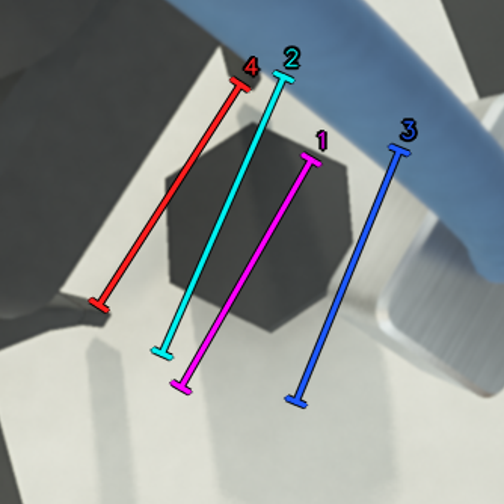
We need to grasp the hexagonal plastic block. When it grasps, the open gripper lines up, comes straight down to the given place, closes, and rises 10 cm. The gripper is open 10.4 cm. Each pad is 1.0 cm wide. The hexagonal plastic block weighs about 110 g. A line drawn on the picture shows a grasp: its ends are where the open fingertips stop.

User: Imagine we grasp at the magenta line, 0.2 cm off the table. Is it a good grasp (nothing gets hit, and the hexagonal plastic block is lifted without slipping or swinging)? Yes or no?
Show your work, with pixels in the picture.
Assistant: Open fingertips: [180, 387] and [311, 159]
Way in: clear.
The fingers overlap it by 3.2 cm from their tips.
Width at the pads: 6.3 cm
Once gripped, the pads press on it head-on.
Weight: about 110 g
Center of mass: [262, 233], 0.1 cm horizontally from the middle of where it's gripped
The pads can hold that.
Answer: Yes
